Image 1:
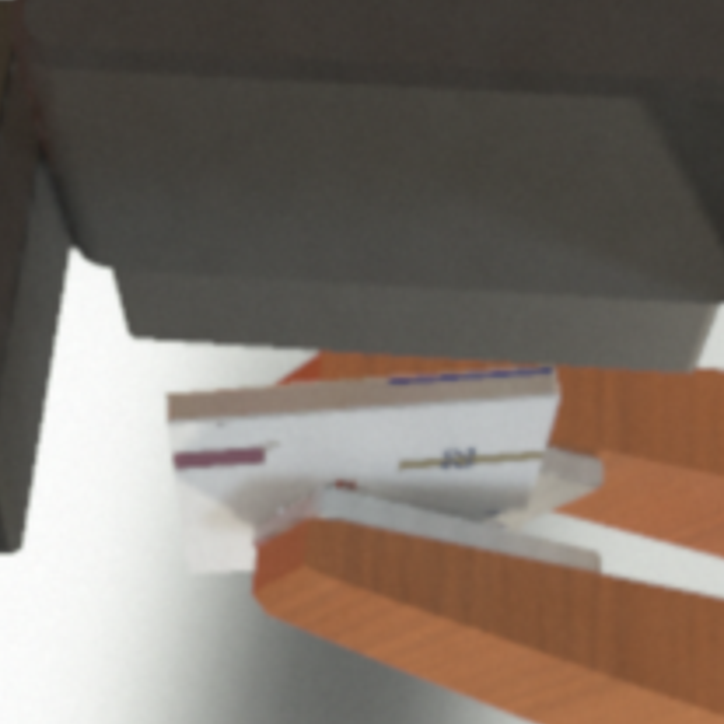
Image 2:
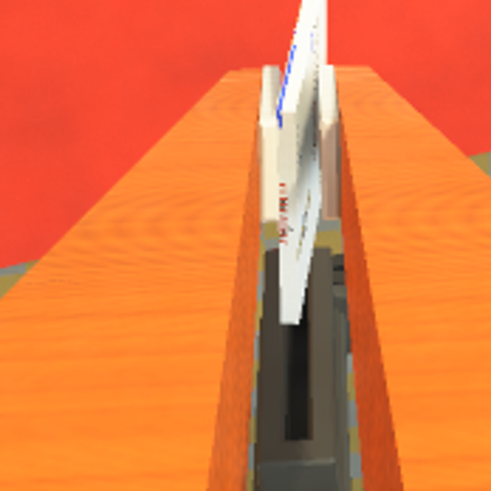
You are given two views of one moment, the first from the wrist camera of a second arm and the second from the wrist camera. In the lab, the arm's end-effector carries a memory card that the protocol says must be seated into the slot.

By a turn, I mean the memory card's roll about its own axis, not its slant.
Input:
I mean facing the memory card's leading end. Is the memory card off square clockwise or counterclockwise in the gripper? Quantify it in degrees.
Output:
9° counterclockwise
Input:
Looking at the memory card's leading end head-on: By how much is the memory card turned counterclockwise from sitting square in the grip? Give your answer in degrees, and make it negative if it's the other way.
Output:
9
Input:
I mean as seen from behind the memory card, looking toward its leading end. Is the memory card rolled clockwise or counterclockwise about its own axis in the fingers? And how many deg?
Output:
9° clockwise
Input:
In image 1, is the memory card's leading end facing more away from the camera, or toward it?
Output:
toward
